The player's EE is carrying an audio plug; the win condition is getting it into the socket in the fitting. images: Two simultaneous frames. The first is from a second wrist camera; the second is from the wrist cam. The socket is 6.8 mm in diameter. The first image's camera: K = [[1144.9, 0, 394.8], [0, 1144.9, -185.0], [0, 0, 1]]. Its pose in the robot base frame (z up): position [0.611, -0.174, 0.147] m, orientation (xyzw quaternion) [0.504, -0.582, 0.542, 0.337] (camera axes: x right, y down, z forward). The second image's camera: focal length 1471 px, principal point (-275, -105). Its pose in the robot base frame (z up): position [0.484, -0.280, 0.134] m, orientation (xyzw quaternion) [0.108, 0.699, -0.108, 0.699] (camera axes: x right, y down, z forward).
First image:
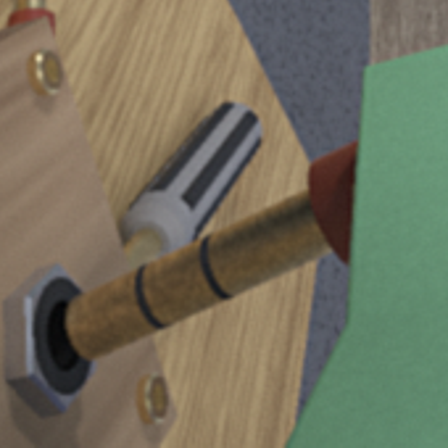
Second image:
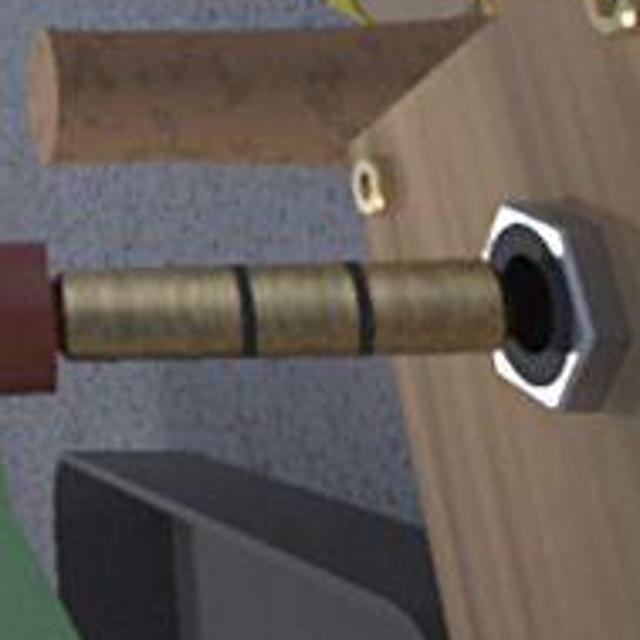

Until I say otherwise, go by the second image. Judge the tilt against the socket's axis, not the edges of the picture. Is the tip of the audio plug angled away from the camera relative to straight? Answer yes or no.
no
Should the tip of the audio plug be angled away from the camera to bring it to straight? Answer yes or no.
yes
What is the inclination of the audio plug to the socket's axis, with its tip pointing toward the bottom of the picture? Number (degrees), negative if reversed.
-1.5
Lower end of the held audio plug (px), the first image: (78, 331)
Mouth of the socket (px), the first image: (64, 335)
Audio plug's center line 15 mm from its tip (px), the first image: (204, 273)
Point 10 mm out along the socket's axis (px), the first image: (153, 314)
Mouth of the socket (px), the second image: (527, 303)
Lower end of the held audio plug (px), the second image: (502, 304)
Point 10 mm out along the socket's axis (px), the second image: (379, 303)
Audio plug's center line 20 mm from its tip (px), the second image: (196, 312)
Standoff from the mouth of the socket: 1.7 mm
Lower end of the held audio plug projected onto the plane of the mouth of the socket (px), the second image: (526, 304)
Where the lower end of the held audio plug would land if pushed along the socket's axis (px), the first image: (64, 334)
